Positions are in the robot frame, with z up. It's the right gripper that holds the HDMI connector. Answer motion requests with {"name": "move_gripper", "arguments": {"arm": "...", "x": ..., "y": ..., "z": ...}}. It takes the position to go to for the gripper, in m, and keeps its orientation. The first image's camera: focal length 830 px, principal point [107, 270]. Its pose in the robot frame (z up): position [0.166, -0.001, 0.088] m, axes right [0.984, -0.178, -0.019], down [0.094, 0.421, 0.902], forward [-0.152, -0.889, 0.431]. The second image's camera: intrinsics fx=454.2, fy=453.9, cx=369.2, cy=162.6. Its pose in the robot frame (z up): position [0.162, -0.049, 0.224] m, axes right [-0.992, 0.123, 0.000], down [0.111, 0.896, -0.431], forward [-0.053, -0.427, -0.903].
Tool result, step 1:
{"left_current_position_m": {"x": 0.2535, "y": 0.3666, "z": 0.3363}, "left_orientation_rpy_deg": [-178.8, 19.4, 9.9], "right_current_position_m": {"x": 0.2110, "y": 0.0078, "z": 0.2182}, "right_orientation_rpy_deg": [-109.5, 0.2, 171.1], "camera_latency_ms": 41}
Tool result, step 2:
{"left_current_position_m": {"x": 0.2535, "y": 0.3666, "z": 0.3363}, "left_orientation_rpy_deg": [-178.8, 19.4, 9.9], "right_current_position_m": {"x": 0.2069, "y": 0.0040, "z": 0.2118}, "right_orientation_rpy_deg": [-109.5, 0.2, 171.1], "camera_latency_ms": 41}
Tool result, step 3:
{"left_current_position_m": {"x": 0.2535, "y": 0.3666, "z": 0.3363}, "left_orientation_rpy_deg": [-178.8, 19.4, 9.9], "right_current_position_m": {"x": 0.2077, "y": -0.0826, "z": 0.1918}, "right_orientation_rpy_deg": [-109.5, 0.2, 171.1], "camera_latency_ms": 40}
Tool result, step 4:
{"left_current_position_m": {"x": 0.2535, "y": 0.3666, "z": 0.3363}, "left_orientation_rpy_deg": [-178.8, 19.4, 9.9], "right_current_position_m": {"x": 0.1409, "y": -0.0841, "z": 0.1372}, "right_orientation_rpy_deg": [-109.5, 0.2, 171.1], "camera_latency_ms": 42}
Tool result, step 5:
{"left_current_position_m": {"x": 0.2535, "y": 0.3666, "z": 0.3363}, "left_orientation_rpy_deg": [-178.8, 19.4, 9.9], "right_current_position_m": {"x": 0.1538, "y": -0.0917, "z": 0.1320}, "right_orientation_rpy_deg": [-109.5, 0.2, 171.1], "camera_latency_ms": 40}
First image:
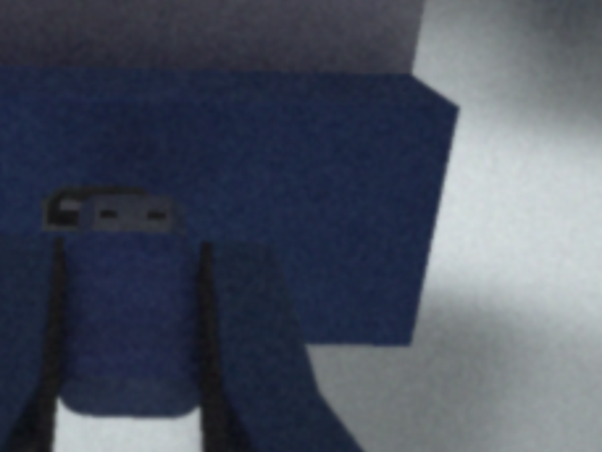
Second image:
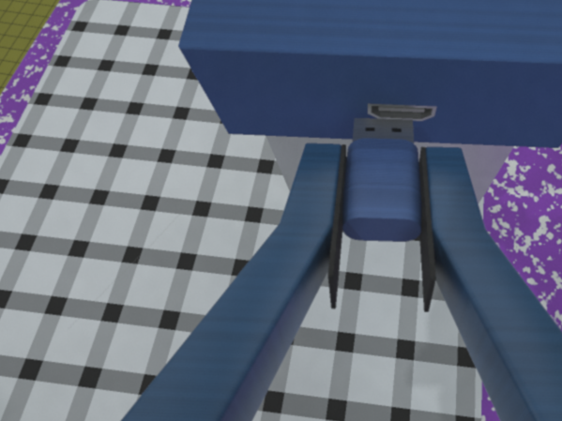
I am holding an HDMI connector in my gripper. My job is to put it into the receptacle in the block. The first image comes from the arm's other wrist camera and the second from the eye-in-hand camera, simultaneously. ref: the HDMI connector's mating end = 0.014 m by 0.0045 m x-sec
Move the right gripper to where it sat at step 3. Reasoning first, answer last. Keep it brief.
Now at {"x": 0.1538, "y": -0.0917, "z": 0.1320}
Move by {"x": 0.0539, "y": 0.0091, "z": 0.0598}
x: 0.1538 + 0.0539 = 0.2077
y: -0.0917 + 0.0091 = -0.0826
z: 0.1320 + 0.0598 = 0.1918
=> {"name": "move_gripper", "arguments": {"arm": "right", "x": 0.2077, "y": -0.0826, "z": 0.1918}}
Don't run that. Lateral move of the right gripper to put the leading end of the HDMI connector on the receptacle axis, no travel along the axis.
{"name": "move_gripper", "arguments": {"arm": "right", "x": 0.1496, "y": -0.0910, "z": 0.1335}}
